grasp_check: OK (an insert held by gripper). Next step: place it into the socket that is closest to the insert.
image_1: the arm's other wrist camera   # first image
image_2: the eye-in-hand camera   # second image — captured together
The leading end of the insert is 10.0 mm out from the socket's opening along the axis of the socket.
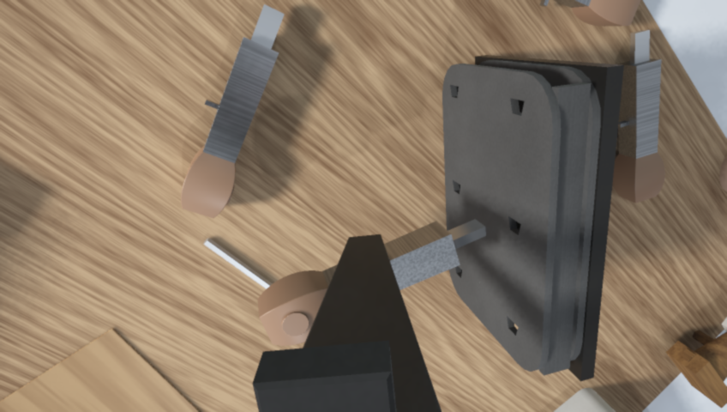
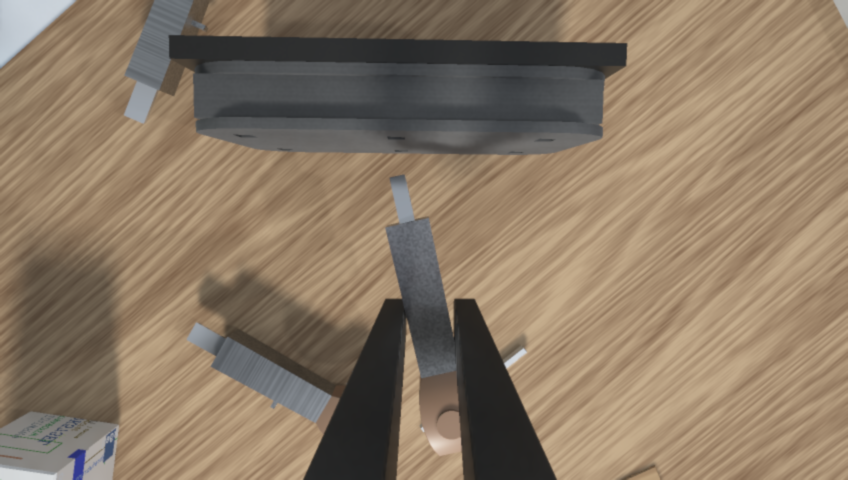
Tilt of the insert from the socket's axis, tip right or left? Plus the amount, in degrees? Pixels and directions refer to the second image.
13.0° left

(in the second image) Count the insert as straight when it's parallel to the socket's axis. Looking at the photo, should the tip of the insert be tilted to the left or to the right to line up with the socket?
To the right.

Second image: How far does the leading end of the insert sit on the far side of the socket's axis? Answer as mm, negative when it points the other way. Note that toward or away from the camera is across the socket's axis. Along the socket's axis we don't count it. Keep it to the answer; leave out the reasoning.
4.1
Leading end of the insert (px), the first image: (481,227)
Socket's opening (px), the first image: (514,226)
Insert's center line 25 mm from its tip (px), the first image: (415,256)
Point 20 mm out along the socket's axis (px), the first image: (460,237)
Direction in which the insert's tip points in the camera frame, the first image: [0.92, -0.38, 0.13]
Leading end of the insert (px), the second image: (397,176)
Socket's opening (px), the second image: (396,138)
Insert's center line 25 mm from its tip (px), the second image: (417,263)
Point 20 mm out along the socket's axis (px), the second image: (395,212)
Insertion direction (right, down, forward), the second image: [0.01, -1.00, -0.08]
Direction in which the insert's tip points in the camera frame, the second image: [-0.21, -0.97, -0.09]
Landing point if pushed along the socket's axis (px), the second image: (397,139)
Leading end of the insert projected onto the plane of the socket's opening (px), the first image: (508,222)

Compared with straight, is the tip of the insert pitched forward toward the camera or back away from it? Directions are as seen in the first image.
The tip is pitched forward toward the camera.
